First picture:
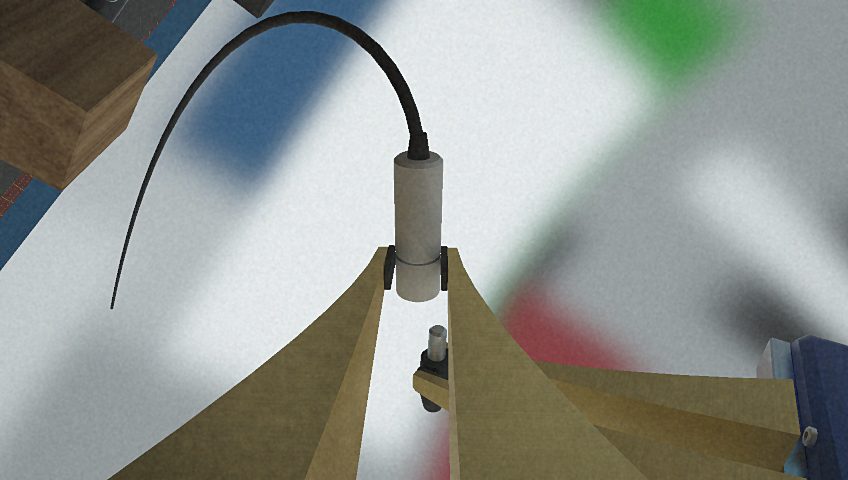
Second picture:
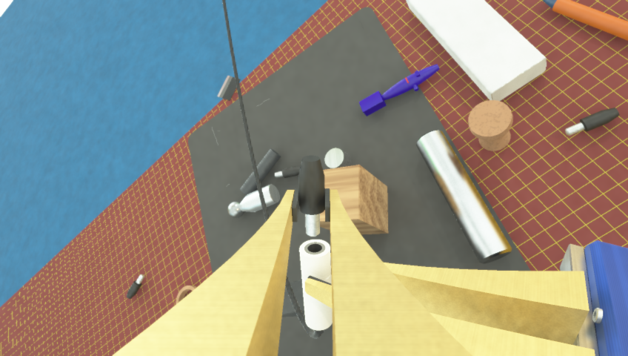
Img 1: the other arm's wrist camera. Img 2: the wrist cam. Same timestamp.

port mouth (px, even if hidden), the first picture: [417, 289]
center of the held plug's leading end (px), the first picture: [438, 328]
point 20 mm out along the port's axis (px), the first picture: [417, 342]
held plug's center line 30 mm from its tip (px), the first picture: [432, 402]
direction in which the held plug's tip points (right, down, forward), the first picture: [0.05, -0.88, -0.47]
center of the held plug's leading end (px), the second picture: [313, 233]
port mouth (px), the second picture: [314, 248]
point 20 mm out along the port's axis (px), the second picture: [312, 206]
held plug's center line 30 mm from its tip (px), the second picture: [311, 161]
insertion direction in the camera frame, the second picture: [0.05, 0.91, 0.42]
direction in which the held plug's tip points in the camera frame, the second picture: [0.02, 0.92, 0.40]
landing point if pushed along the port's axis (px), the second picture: [314, 258]
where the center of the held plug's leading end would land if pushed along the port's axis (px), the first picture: [439, 296]
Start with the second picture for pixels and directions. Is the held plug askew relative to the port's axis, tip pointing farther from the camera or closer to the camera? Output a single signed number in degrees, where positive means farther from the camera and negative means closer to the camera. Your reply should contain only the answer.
-1
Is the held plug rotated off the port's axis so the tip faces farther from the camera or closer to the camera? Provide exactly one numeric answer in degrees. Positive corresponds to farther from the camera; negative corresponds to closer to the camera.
-1
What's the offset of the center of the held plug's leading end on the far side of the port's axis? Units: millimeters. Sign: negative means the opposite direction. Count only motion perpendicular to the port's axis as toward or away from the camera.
-7.0
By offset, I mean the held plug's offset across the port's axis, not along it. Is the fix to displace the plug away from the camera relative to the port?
Yes
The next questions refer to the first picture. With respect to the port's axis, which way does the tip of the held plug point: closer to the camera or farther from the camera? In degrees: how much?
farther, 1°
